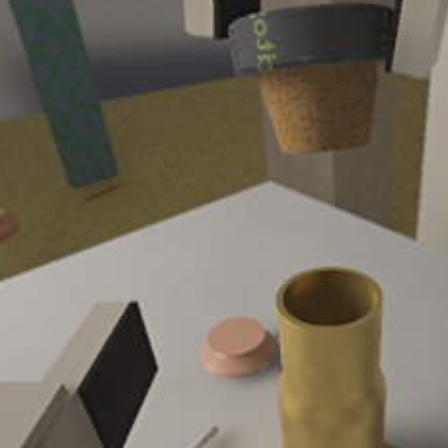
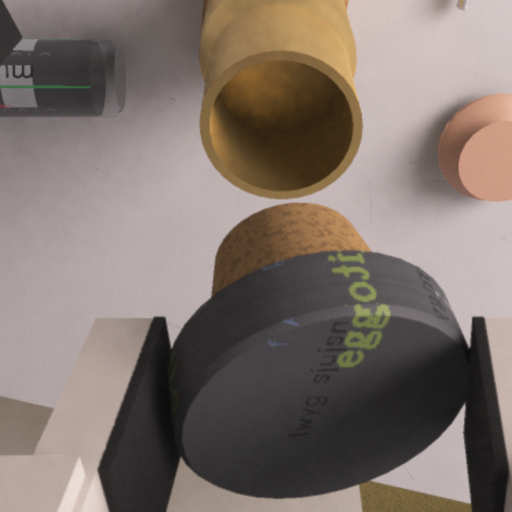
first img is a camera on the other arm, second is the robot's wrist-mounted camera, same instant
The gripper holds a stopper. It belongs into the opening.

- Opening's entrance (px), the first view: (329, 295)
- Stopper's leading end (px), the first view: (326, 146)
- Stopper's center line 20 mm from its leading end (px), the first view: (318, 72)
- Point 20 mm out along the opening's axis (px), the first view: (328, 245)
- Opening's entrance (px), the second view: (282, 128)
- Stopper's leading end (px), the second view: (288, 258)
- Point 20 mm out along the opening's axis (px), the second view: (284, 170)
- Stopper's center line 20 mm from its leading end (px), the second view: (312, 347)
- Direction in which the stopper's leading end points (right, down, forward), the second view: [-0.27, -0.66, 0.70]
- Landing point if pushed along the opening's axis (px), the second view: (282, 129)
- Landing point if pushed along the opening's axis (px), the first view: (329, 295)

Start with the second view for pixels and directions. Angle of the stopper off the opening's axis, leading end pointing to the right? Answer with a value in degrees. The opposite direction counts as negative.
-9

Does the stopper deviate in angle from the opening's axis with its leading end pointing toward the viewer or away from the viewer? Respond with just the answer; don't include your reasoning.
Toward

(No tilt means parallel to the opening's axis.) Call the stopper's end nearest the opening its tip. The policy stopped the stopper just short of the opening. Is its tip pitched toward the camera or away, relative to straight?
Its tip is pitched toward the camera.

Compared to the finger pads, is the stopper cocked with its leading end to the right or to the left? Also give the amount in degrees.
16° left

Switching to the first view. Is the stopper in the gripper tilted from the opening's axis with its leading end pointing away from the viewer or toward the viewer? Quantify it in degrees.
13° toward
